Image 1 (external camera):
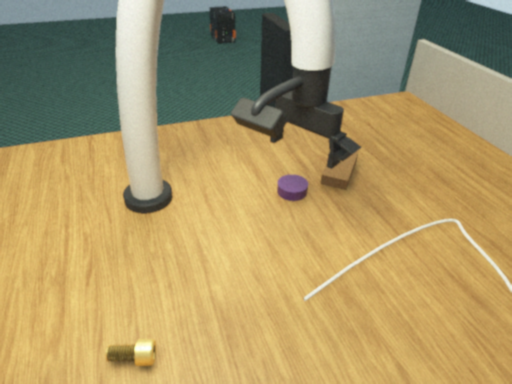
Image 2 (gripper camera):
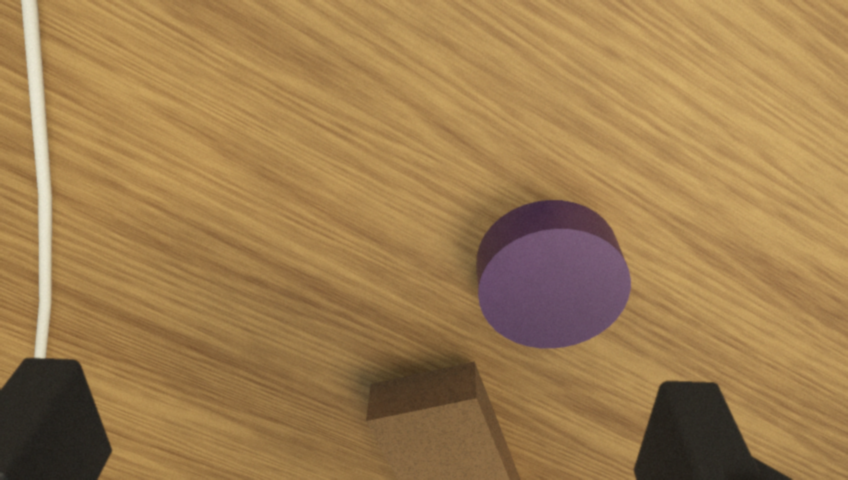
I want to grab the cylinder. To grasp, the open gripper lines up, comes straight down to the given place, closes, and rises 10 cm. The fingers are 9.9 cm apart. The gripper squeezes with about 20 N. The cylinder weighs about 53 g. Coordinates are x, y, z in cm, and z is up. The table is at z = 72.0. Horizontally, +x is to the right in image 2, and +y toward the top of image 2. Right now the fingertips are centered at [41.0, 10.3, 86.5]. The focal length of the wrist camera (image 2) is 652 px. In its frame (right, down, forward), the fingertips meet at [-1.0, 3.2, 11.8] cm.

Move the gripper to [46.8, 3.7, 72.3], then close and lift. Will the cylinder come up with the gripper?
Yes

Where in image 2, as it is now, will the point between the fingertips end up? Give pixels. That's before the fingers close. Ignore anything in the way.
[550, 263]

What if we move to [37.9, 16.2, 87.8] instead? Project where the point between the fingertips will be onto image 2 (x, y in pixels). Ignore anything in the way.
[71, 151]

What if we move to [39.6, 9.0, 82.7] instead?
[334, 331]
